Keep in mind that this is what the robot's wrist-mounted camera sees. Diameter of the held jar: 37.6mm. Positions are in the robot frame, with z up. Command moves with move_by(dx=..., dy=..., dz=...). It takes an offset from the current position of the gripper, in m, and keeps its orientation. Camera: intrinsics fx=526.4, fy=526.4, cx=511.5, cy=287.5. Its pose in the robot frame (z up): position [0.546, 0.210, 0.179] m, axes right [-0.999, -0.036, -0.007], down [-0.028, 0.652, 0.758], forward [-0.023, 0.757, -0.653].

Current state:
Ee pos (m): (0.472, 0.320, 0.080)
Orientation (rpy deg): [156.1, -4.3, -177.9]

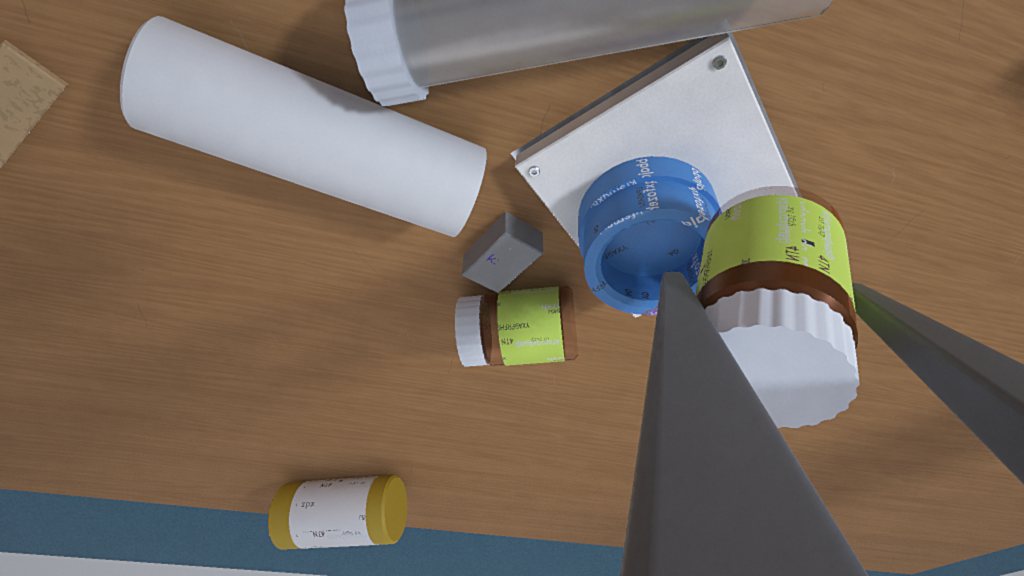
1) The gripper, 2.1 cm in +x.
move_by(dx=0.021, dy=0.000, dz=0.000)
